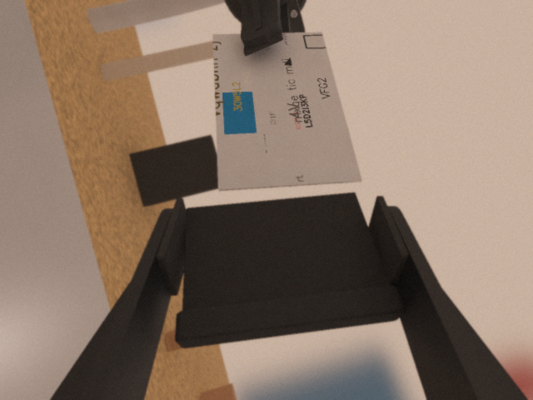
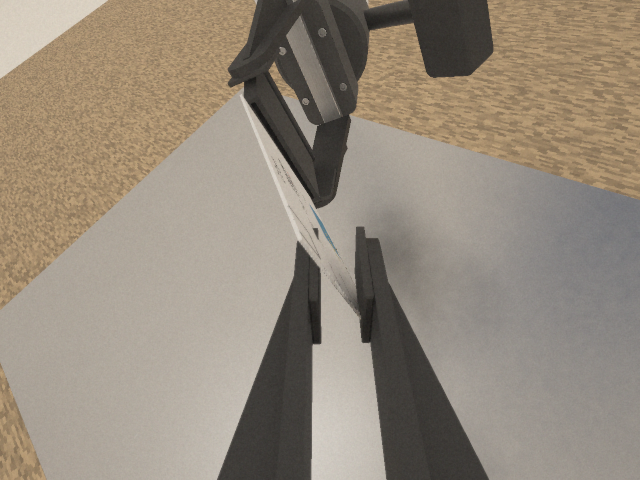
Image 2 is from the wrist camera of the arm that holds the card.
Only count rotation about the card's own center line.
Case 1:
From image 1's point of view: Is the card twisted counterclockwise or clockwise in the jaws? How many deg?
clockwise, 25 deg

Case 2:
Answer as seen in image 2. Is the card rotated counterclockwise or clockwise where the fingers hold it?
counterclockwise

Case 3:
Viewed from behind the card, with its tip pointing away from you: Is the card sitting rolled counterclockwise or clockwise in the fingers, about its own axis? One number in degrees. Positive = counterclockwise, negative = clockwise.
25
